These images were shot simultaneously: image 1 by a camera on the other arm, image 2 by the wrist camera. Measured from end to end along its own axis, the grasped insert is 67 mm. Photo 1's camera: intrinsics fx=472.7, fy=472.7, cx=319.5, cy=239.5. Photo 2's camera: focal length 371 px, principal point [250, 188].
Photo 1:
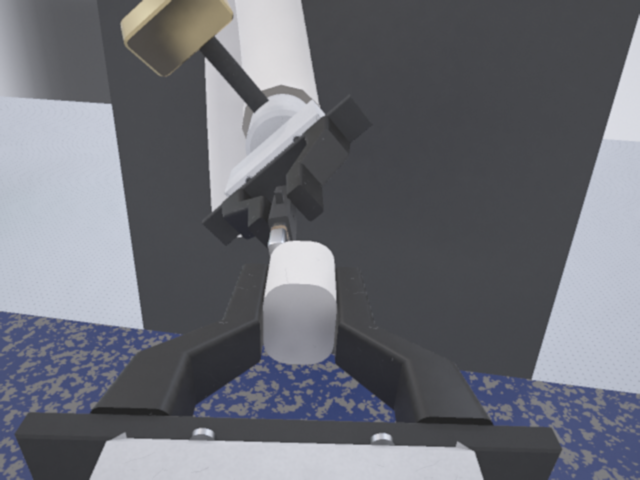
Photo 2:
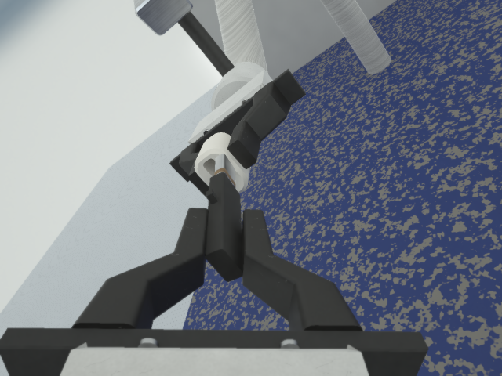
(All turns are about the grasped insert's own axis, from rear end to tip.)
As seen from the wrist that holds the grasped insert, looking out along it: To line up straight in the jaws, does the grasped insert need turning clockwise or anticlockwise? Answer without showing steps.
Clockwise
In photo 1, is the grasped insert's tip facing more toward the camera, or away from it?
Toward
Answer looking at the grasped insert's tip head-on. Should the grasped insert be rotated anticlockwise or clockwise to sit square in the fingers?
Anticlockwise
